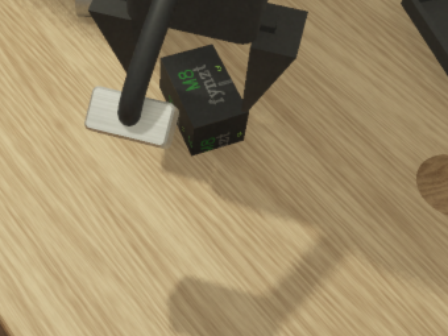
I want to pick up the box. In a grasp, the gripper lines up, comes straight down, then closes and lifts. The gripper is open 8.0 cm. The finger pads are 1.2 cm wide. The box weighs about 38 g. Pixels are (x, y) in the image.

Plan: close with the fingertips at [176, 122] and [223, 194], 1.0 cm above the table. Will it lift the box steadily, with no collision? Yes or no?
No
